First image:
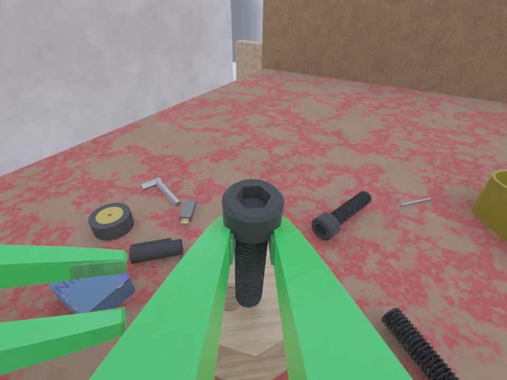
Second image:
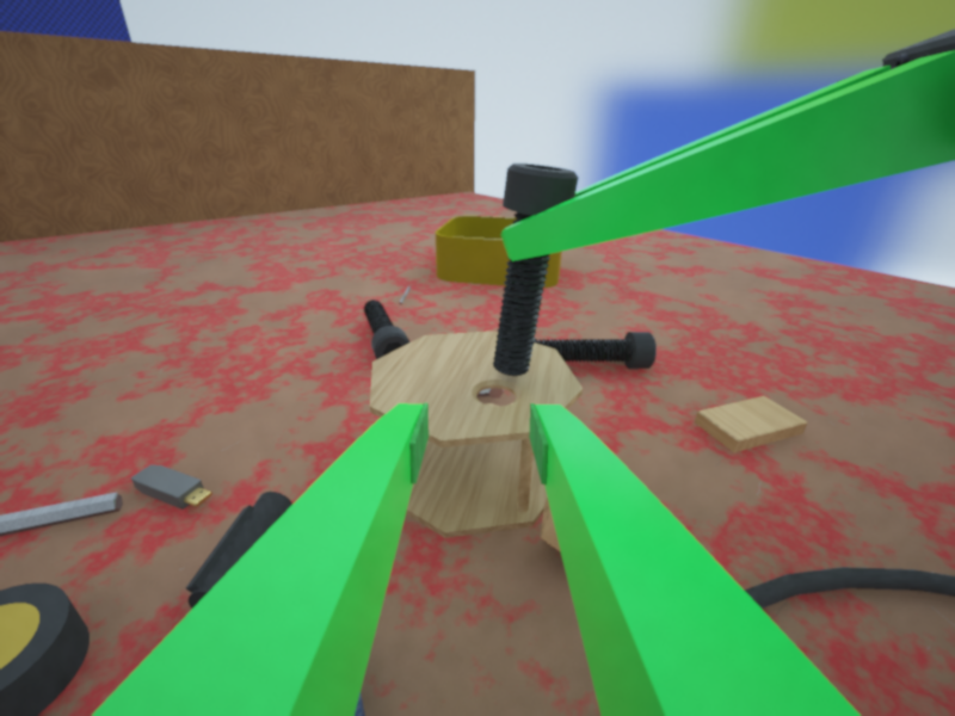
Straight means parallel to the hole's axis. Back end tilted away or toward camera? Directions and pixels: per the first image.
toward
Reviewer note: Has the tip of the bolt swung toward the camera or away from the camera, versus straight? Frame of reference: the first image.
The tip has swung 5° away from the camera.
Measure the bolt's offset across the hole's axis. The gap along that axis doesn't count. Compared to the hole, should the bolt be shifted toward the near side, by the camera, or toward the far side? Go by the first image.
Toward the far side, 3 mm.
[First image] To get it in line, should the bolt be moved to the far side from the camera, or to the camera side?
To the far side from the camera, 3 mm.
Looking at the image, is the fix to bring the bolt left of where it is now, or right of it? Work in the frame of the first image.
The fix is to bring it left.
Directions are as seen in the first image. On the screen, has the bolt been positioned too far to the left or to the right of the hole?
It has been positioned too far to the right.
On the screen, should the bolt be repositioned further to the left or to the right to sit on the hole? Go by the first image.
It should be repositioned further to the left.
